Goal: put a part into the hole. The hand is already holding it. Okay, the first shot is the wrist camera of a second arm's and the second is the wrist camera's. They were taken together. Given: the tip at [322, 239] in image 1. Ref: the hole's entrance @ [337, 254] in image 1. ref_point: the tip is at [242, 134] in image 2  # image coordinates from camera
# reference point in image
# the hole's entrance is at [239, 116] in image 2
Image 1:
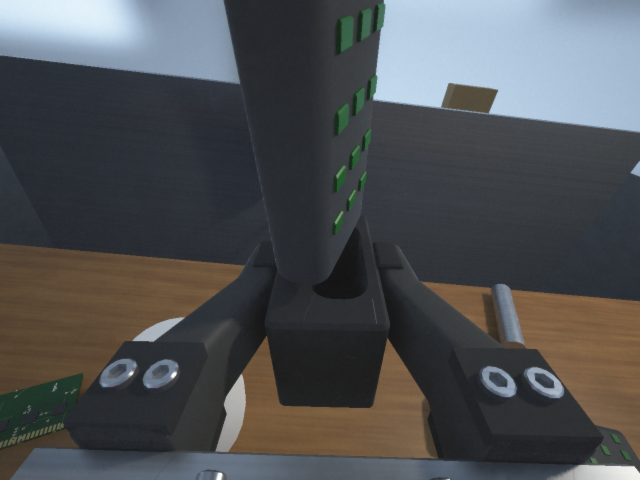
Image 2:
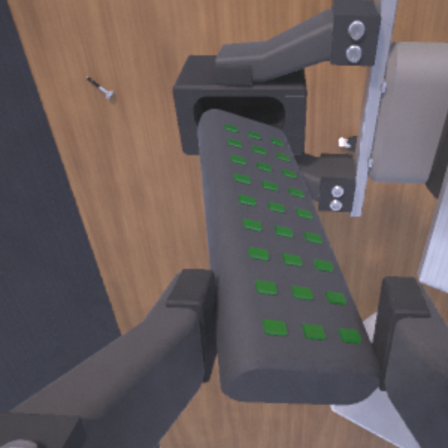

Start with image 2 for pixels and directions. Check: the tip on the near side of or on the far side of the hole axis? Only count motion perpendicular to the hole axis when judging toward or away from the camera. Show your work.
Image 2: tip at [242, 134], hole at [239, 116]
Image 1: tip at [322, 239], hole at [337, 254]
Let g be the gap along the axis, d the offset away from image 2's camera, and s the offset to the right in image 2
s ≈ 2.5 mm
In image 2 it looks 7.0 mm out along the axis: 0.41 g + 0.91 d - 0.01 s = 7.0
In image 1 it looks 4.6 mm out along the axis: 0.79 g + 0.09 d - 0.6 s = 4.6
Solving: g = 7.2 mm, d = 4.5 mm
=> Far side

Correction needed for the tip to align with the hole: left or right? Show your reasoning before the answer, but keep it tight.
Tip at [242, 134], hole at [239, 116]
Gap along the axis ≈ 7.2 mm
Pushed straight in, it lands at [243, 127]
Its miss has a component of 5.7 px right
Scale that way ≈ 2.32 px/mm
Offset = 5.7 / 2.32 = 2.5 mm
=> Left

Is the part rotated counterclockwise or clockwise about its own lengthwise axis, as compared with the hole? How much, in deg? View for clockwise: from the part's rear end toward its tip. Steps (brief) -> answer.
Across its tip, its midline runs from [202, 122] to [280, 145]
Matched to the hole, that would run from [201, 137] to [283, 131]
So it's rolled about 22° clockwise
=> 22 degrees clockwise

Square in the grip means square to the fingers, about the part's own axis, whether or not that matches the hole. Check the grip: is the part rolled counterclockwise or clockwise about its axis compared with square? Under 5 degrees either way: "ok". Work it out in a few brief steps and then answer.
Across its tip, its midline runs from [202, 122] to [280, 145]
Square in the fingers, that would run from [201, 138] to [283, 131]
So it's rolled about 22° clockwise
=> Clockwise

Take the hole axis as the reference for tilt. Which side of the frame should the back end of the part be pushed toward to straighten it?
Left

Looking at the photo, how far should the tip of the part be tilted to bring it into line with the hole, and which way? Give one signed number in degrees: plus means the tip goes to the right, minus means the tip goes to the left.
10°
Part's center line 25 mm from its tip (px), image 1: [321, 166]
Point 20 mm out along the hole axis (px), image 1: [339, 199]
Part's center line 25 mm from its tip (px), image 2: [250, 164]
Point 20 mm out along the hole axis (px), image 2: [236, 137]
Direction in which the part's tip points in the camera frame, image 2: [-0.19, -0.68, 0.71]
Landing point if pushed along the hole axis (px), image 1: [322, 257]
